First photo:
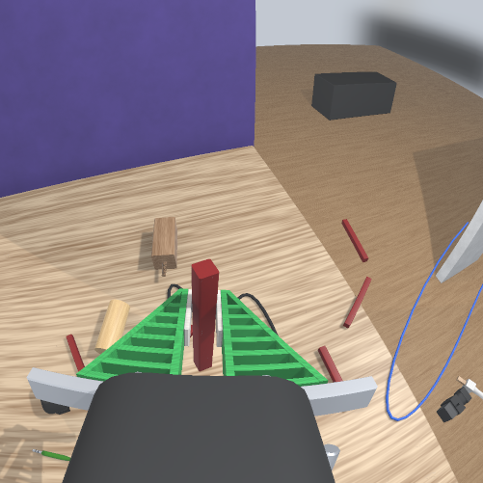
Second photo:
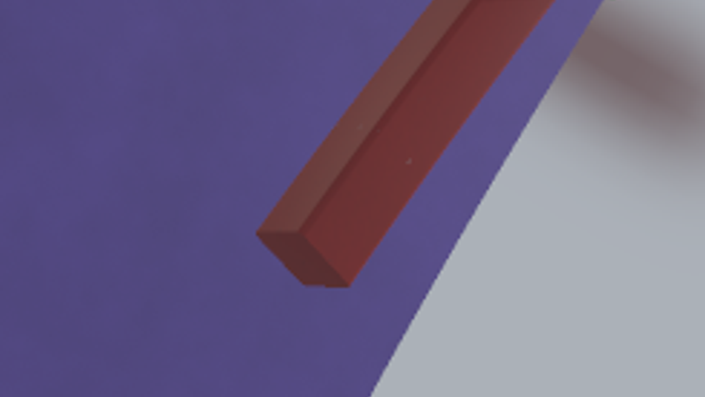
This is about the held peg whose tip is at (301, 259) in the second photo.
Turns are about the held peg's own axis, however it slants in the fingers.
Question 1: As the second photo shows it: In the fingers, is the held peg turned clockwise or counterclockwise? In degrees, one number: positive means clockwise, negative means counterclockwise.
27

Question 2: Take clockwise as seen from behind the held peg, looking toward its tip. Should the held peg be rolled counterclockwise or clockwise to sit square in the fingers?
clockwise

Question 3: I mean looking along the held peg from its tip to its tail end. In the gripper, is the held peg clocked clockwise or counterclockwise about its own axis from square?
clockwise
